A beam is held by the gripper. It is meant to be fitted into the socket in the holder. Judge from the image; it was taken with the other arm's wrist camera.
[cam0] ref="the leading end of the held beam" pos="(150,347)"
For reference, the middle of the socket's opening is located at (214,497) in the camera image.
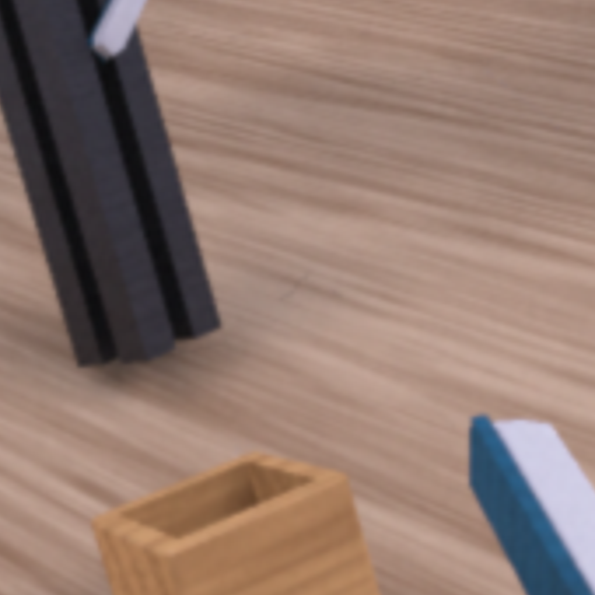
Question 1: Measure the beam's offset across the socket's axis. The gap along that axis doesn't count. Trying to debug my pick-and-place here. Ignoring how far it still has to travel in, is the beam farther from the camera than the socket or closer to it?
Farther
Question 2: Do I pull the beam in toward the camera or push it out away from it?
Pull it in toward the camera, 85.2 mm.
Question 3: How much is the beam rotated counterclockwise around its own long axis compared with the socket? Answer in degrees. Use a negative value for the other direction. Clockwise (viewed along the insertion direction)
19
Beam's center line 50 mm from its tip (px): (74,89)
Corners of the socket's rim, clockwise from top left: (116,514), (245,460), (317,479), (178,539)
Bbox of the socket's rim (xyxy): [116, 460, 317, 539]
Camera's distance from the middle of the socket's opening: 19.3 cm
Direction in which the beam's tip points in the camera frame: [0.27, 0.95, 0.14]
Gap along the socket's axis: 7.1 mm
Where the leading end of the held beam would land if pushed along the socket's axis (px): (160,382)
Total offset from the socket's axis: 85.3 mm
